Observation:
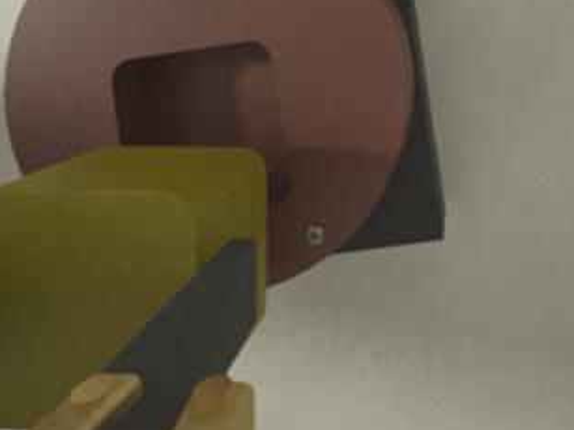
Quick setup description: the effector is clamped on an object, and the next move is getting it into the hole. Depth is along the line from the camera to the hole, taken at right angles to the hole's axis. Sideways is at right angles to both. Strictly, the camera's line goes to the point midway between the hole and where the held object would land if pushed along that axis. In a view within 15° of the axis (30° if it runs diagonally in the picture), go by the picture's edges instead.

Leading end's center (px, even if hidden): [178, 236]
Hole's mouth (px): [200, 132]
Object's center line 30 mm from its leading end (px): [91, 303]
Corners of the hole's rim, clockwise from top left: [107, 61], [269, 37], [293, 203], [131, 225]
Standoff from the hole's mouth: 12.8 mm
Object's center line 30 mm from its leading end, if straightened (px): [91, 303]
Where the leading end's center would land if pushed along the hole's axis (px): [204, 216]

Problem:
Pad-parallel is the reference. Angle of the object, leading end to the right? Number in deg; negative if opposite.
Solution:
+1.8

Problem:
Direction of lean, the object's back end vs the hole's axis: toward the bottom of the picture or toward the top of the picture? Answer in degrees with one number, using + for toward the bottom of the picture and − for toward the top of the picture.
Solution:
0.0

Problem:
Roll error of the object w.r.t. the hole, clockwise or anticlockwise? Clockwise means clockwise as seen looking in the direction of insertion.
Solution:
Clockwise

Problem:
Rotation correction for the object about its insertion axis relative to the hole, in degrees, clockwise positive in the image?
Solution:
-8.4
